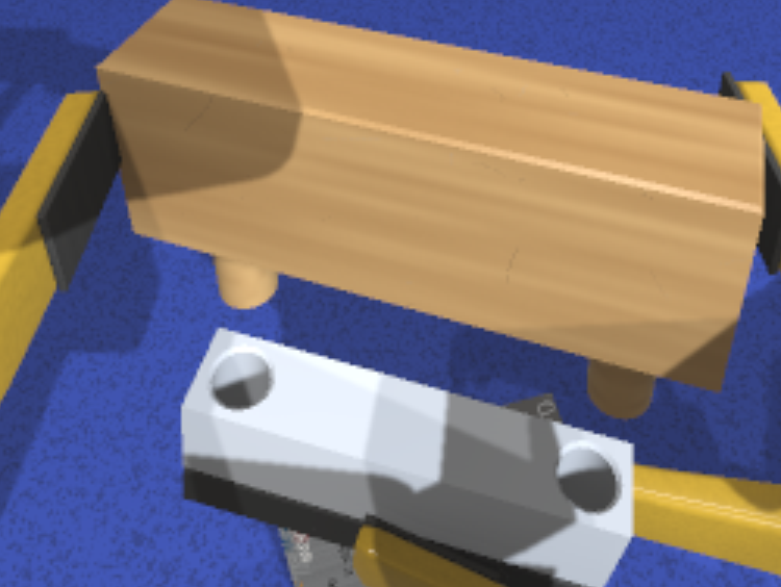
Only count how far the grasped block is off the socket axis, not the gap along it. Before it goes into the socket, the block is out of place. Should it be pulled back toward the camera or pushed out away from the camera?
Pulled back

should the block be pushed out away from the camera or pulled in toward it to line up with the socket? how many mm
pulled in toward the camera, 0.9 mm

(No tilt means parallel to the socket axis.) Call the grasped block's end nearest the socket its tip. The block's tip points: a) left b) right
b

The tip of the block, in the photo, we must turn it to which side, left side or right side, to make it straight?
left

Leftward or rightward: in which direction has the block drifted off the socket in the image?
Leftward

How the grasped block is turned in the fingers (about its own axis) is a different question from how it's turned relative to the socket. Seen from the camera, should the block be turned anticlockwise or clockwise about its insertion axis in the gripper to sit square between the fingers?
Anticlockwise

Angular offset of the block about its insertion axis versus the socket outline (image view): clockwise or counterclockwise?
clockwise

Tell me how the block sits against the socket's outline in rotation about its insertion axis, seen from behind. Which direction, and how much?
Clockwise, 6 degrees

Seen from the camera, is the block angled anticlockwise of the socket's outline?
No

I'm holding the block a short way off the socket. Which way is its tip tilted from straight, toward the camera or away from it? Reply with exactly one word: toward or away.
toward

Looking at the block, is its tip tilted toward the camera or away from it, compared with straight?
toward

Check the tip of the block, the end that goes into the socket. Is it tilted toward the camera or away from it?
Toward the camera
